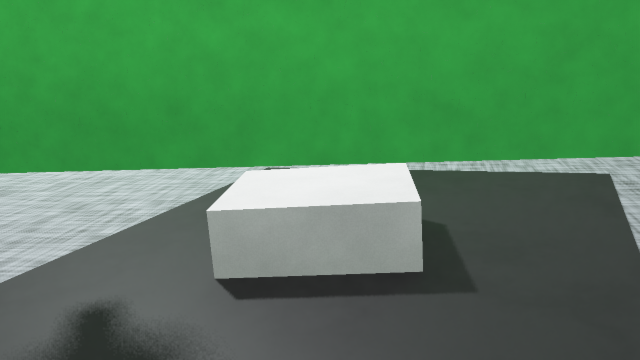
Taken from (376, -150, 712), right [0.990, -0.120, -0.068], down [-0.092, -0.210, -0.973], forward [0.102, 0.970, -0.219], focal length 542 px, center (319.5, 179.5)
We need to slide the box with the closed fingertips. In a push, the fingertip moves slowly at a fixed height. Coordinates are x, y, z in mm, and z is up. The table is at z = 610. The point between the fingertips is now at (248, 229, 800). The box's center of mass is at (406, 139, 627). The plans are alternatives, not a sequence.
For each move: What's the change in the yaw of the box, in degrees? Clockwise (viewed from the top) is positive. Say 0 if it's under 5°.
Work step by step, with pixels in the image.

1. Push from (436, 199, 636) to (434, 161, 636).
Center of mass: (321, 213)
Path: (354, 172) to (363, 184)
Looking along the push, its line passes 28 mm left of the center of mass.
Pushing on the left turns it clockwise.
Answer: 17

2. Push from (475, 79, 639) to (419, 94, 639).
Center of mass: (321, 213)
Path: (484, 208) to (358, 212)
Looking along the push, its line passes 40 mm left of the center of mass.
Pushing on the left turns it clockwise.
Answer: 20

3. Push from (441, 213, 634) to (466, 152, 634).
Center of mass: (321, 213)
Path: (357, 170) to (418, 186)
Looking along the push, its line passes 61 mm left of the center of mass.
Pushing on the left turns it clockwise.
Answer: 27

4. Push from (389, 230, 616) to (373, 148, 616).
Center of mass: (321, 213)
Path: (284, 196) to (264, 233)
Looking along the push, its line passes 34 mm right of the center of mass.
Pushing on the right turns it counterclockwise.
Answer: -38

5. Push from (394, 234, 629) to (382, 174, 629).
Center of mass: (321, 213)
Path: (289, 177) to (276, 199)
Looking along the push, its line passes 30 mm right of the center of mass.
Pushing on the right turns it counterclockwise.
Answer: -18
